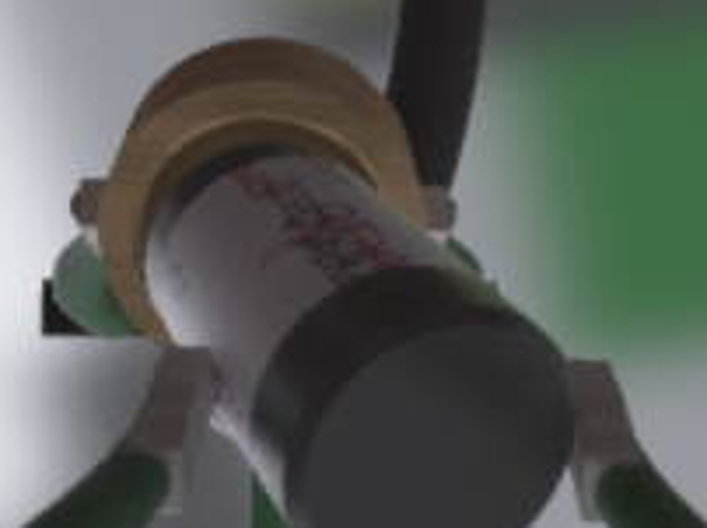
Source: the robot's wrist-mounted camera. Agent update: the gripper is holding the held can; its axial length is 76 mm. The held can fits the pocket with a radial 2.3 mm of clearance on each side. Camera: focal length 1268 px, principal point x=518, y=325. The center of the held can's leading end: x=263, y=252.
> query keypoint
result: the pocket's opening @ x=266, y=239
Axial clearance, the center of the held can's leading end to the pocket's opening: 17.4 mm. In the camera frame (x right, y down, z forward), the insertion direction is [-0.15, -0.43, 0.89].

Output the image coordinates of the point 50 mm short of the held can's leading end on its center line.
x=368, y=373
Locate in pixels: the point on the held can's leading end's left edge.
x=155, y=256
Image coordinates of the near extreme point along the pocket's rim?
x=273, y=122
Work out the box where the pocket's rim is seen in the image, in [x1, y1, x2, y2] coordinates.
[140, 122, 388, 347]
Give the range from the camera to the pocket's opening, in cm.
24.4 cm
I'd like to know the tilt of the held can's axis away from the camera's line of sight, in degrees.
27°
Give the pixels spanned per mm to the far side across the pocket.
4.9
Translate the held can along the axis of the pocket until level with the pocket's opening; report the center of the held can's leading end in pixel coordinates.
x=266, y=217
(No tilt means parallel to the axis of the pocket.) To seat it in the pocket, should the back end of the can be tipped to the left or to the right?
left
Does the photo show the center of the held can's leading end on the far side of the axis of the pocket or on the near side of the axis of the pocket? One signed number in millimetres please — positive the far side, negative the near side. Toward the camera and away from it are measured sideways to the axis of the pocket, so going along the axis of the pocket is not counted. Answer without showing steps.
-5
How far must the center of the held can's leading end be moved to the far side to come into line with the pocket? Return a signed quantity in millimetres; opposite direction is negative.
5
